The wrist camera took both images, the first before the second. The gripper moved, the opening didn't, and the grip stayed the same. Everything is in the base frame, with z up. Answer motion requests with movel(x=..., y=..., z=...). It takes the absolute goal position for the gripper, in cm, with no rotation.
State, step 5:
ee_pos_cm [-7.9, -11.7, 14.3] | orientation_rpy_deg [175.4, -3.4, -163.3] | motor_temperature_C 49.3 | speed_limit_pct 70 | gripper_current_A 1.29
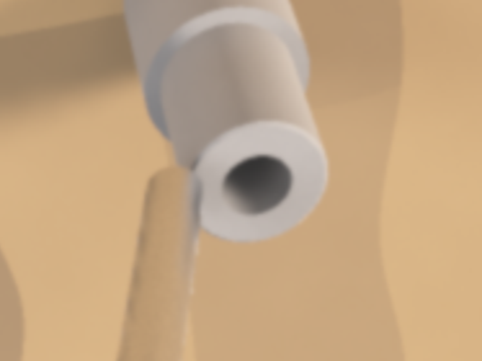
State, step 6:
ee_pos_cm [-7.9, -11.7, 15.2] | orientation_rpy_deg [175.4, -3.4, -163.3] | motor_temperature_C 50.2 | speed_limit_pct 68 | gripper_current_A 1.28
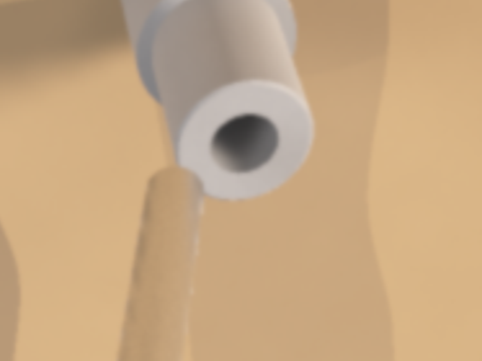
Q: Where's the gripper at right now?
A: [-7.9, -11.7, 15.2]
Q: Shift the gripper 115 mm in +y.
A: movel(x=-7.9, y=-0.2, z=15.2)
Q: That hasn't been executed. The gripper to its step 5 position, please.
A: movel(x=-7.9, y=-11.7, z=14.3)
